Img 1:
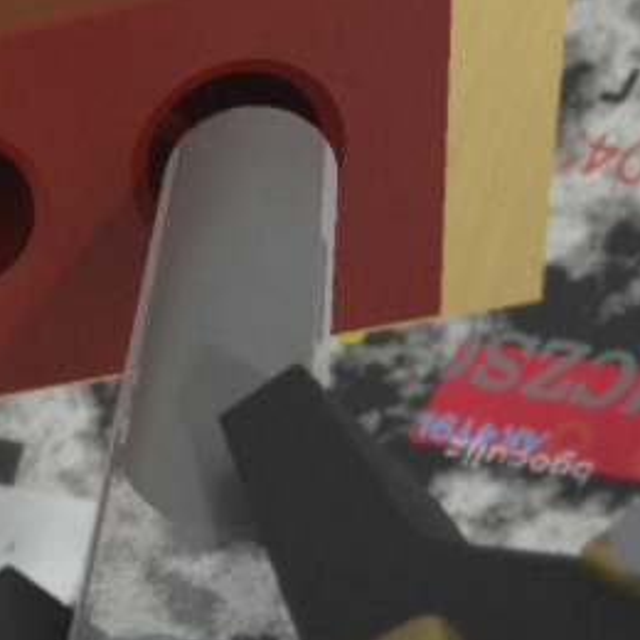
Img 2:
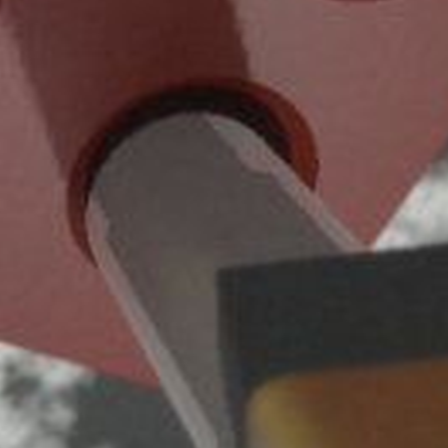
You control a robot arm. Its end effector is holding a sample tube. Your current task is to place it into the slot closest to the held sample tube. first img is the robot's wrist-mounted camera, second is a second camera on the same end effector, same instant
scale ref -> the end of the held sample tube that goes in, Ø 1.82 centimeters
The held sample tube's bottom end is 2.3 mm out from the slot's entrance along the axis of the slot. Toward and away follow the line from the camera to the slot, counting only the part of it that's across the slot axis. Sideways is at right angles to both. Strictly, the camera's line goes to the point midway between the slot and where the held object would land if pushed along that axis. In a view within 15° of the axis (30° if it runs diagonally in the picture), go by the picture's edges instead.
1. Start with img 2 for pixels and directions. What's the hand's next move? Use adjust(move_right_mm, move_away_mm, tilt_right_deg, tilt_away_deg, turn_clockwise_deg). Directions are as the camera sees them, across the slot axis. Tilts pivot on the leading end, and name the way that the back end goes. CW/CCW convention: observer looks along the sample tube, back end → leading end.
adjust(1.3, 0.0, -6, 14, 0)
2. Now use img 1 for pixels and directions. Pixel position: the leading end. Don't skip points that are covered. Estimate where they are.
(249, 177)
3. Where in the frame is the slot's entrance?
(236, 164)
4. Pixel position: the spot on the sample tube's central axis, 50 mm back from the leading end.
(208, 496)
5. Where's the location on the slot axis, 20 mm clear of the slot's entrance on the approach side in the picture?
(270, 244)
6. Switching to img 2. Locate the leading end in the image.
(183, 209)
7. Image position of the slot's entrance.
(192, 189)
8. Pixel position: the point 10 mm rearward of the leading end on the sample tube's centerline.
(211, 247)
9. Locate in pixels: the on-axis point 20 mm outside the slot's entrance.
(245, 323)
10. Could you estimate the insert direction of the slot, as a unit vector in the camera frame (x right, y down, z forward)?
[-0.10, -0.67, 0.73]
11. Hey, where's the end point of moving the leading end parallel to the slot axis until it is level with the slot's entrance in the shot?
(178, 194)
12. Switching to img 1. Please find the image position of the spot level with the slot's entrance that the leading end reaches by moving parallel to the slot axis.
(245, 169)
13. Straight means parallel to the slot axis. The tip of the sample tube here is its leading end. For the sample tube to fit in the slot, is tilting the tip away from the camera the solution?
Yes
